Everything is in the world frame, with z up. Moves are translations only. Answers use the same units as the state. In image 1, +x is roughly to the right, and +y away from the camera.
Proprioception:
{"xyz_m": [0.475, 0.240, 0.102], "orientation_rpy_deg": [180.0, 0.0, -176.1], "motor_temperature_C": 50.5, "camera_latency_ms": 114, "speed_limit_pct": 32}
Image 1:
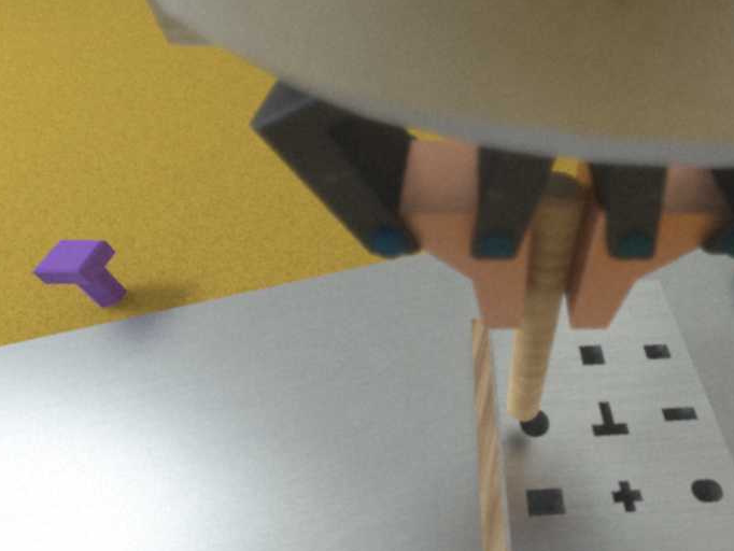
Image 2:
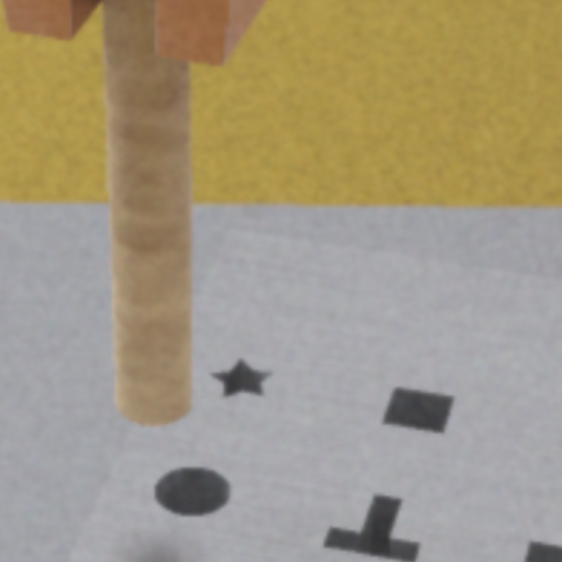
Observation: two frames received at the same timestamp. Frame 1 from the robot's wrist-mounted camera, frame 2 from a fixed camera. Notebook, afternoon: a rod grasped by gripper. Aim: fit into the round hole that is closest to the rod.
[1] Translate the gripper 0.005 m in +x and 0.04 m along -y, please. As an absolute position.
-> [0.480, 0.200, 0.102]
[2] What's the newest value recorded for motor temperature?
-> 50.5 C
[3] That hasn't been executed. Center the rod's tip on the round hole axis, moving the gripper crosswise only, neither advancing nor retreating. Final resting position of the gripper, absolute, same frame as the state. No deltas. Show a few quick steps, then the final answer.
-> Now at [0.475, 0.240, 0.102]
Move by [0.004, 0.001, 0.000]
x: 0.475 + 0.004 = 0.479
y: 0.240 + 0.001 = 0.241
z: 0.102 + 0.000 = 0.102
=> [0.479, 0.241, 0.102]
